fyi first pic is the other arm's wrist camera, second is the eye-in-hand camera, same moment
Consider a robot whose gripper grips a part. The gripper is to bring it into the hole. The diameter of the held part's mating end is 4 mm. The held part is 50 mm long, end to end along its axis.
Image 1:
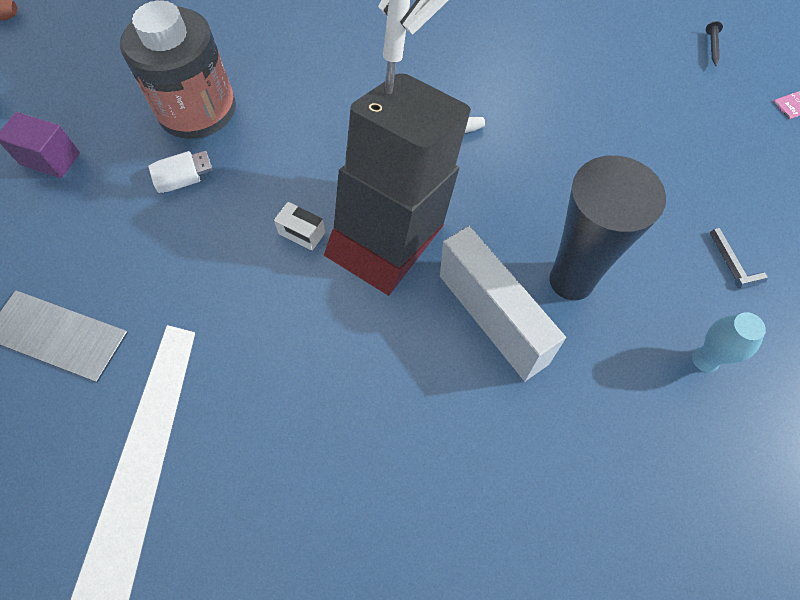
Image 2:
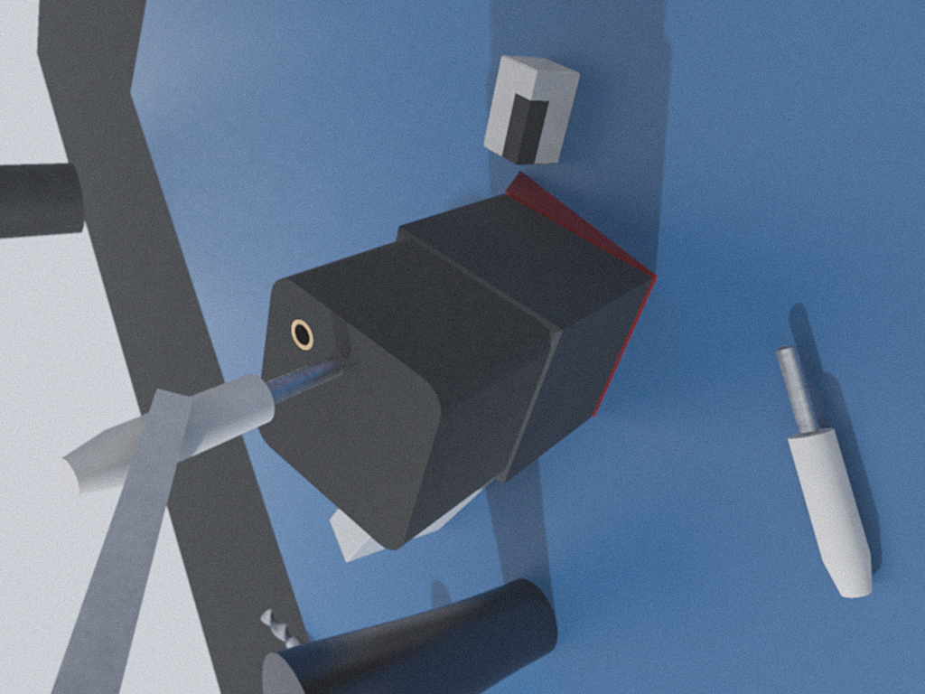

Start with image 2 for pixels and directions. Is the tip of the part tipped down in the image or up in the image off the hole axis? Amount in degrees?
2 degrees down
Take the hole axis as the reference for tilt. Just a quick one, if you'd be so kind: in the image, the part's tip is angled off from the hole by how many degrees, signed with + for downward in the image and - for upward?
+2°
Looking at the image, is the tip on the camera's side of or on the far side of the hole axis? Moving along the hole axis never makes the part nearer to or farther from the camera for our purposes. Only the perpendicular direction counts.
Camera's side
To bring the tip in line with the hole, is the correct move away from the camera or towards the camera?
Away
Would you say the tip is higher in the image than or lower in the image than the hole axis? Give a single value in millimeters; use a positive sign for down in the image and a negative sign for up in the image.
8
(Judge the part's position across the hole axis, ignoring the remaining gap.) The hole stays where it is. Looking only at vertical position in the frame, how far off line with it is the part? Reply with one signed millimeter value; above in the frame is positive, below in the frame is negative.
-8 mm
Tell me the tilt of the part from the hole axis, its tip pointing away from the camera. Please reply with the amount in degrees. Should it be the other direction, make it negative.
-1
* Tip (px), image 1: (388, 92)
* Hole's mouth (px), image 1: (375, 107)
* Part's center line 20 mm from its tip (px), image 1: (393, 52)
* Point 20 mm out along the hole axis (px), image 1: (380, 67)
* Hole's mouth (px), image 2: (302, 334)
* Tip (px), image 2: (338, 364)
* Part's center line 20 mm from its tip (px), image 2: (248, 402)
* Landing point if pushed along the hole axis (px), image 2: (345, 361)
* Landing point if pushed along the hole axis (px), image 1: (387, 95)
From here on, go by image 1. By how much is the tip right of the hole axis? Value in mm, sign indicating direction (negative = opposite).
5
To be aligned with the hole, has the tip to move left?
Yes
